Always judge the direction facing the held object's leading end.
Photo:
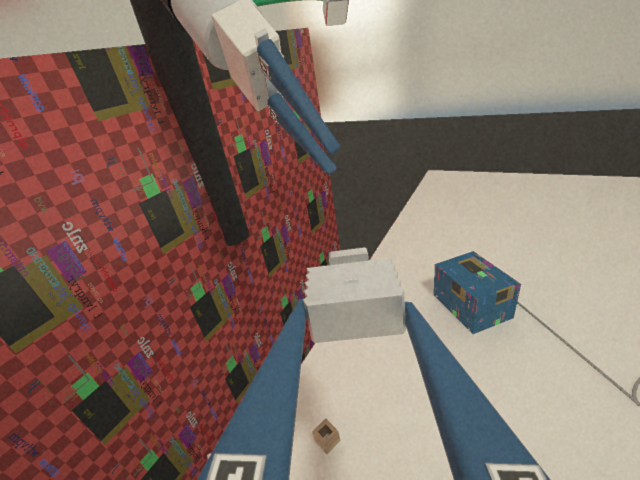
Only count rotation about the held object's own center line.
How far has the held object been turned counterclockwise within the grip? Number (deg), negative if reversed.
-9
